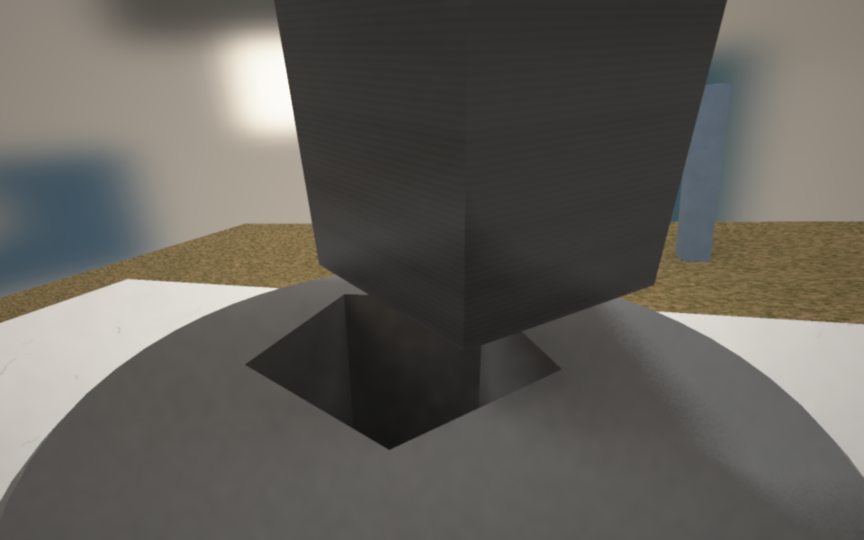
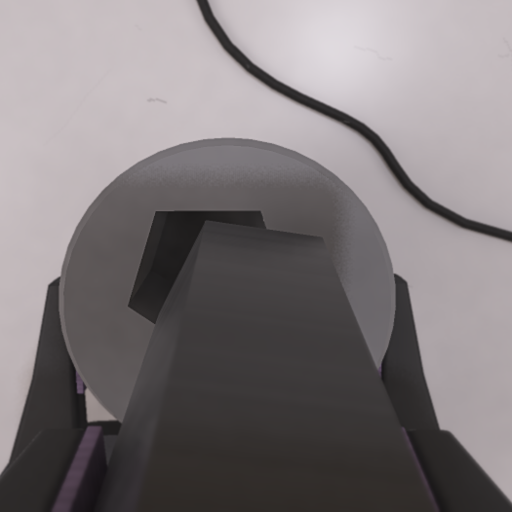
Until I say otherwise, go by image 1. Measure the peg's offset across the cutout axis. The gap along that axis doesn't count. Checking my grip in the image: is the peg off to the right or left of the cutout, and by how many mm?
Right, 8.8 mm
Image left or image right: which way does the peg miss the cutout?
Image right
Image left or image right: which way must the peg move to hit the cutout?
Image left
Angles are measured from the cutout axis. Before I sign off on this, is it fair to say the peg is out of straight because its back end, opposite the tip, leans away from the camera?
No
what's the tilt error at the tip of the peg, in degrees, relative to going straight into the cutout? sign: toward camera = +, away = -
-10°
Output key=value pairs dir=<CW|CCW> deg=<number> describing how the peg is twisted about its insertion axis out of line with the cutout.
dir=CW deg=9
